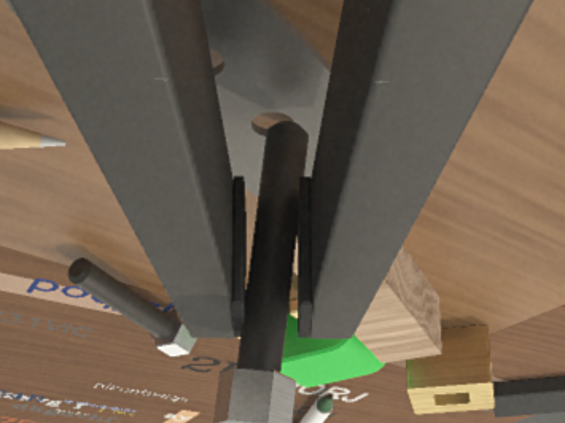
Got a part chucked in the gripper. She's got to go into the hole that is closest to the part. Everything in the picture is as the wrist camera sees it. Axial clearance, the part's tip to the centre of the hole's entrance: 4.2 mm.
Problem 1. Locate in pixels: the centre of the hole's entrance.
(272, 124)
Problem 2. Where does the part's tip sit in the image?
(288, 127)
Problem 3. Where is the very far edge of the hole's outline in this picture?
(273, 137)
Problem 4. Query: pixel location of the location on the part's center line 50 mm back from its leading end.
(253, 415)
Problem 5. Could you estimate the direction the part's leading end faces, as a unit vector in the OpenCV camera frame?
[0.11, -0.98, 0.17]
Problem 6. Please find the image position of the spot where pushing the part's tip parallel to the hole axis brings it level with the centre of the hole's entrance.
(288, 106)
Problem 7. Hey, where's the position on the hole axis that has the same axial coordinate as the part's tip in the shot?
(272, 145)
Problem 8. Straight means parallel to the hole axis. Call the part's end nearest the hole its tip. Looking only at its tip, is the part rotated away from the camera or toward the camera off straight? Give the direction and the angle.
Toward the camera, 7°
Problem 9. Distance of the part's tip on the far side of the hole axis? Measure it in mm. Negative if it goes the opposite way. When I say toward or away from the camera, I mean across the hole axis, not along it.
-5
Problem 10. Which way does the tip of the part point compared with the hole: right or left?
Right
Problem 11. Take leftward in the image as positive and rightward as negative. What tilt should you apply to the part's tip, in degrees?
7°
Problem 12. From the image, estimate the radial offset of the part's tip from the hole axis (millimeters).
6 mm
